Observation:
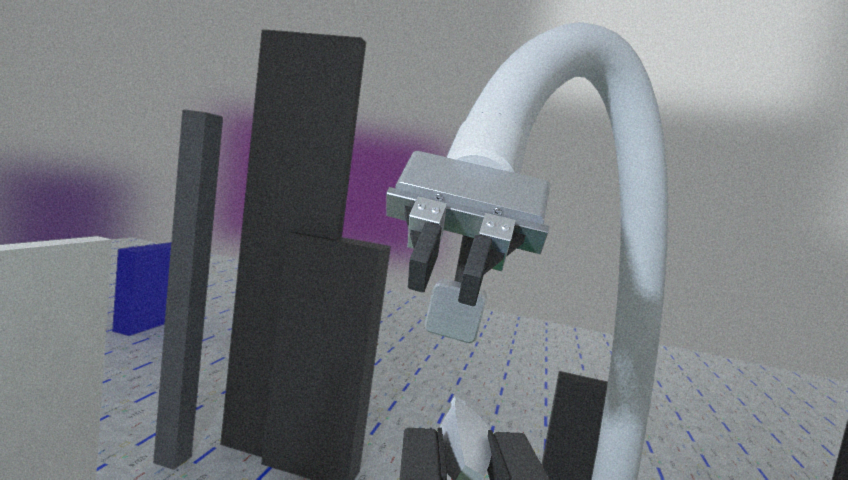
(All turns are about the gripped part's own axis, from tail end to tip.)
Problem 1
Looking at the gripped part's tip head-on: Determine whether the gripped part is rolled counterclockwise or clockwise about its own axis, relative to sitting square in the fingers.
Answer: Counterclockwise
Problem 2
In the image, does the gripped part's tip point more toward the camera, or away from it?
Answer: Away
